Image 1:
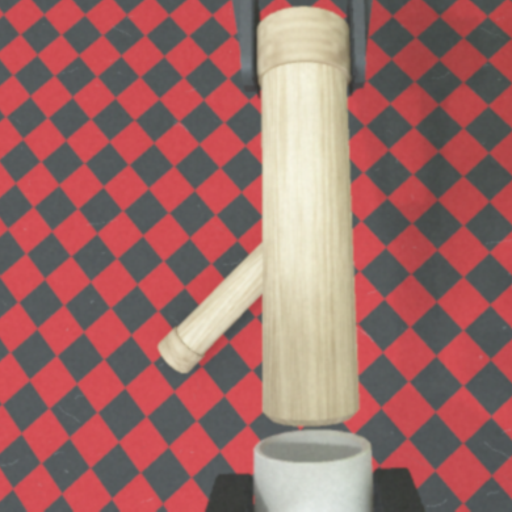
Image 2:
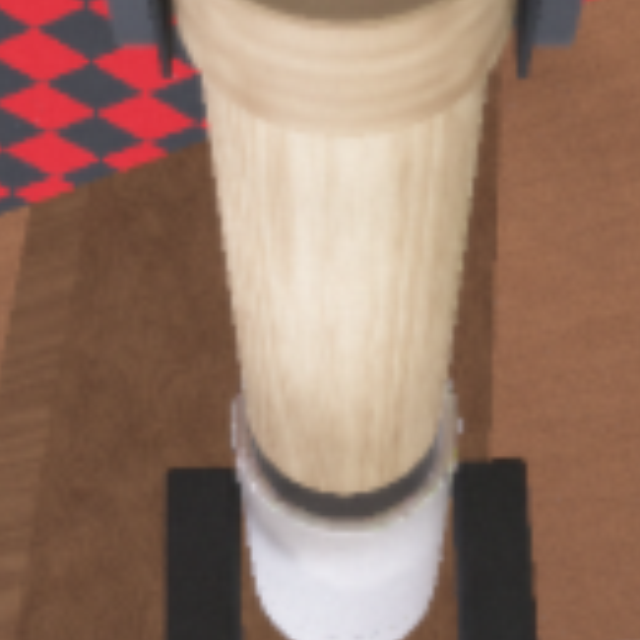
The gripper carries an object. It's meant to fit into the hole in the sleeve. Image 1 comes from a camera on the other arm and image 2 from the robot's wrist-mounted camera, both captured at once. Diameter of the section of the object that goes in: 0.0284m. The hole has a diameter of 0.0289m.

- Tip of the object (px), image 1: (311, 415)
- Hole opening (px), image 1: (312, 444)
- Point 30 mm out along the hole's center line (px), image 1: (310, 338)
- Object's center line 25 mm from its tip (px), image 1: (309, 327)
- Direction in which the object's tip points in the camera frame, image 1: [0.02, 0.98, -0.20]
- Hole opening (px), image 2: (345, 421)
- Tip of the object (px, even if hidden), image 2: (344, 402)
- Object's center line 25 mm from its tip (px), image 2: (344, 333)
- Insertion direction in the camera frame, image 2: [0.00, 0.54, 0.84]
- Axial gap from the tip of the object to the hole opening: 8.0 mm
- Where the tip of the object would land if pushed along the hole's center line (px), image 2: (344, 421)
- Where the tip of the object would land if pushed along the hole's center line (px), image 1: (311, 444)

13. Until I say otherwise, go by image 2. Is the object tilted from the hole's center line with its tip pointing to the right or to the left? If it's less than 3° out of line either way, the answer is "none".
none
